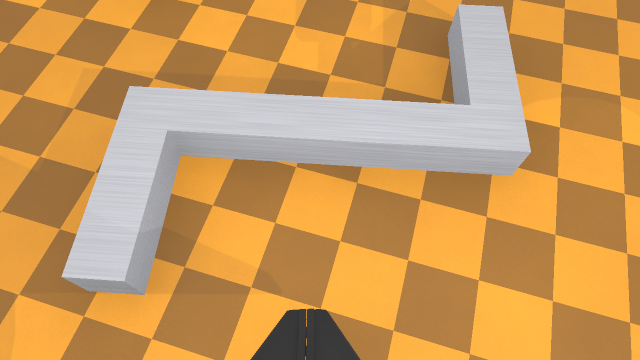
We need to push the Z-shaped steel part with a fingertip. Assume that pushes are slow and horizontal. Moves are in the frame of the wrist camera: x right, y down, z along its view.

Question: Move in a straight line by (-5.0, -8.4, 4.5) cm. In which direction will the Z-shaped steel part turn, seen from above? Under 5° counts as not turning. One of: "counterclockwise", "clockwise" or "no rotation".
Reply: clockwise

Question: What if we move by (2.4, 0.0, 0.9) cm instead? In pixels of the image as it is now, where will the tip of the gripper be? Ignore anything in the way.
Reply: (381, 305)

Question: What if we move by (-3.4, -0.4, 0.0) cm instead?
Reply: (196, 302)
